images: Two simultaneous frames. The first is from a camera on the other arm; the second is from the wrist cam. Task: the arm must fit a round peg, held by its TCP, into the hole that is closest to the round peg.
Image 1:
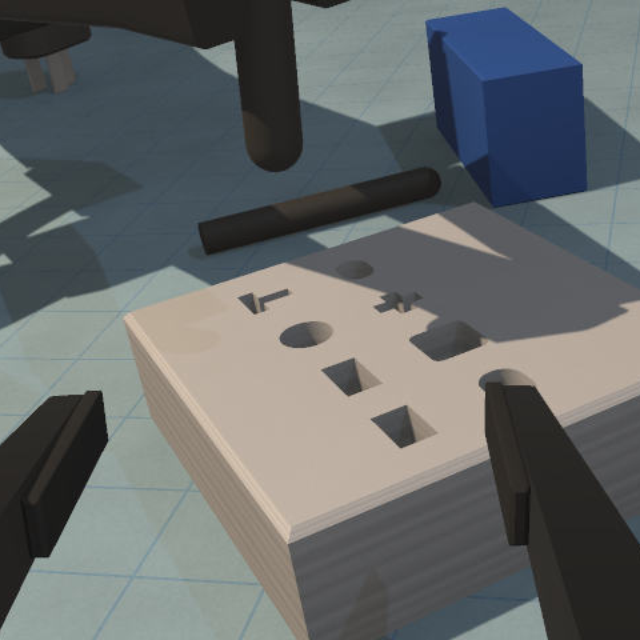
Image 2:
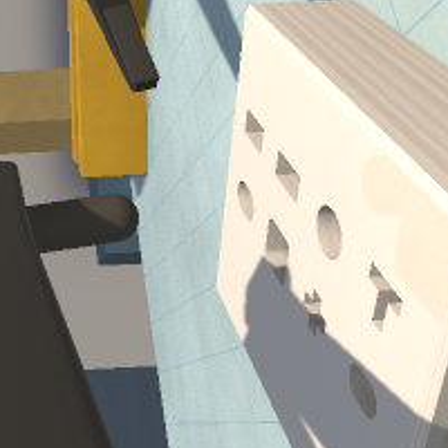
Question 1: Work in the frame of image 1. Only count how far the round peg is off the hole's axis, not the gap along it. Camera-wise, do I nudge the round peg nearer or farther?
farther

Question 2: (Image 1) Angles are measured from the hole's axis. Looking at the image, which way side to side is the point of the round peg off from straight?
Left

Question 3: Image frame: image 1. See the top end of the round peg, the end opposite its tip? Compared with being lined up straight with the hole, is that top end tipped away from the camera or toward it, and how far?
Away from the camera, 3 degrees.

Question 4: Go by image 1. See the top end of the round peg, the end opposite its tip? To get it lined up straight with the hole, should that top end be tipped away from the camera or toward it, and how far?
Toward the camera, 3 degrees.

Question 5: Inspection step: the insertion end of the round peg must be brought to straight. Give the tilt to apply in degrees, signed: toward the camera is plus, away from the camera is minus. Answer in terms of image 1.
-3°
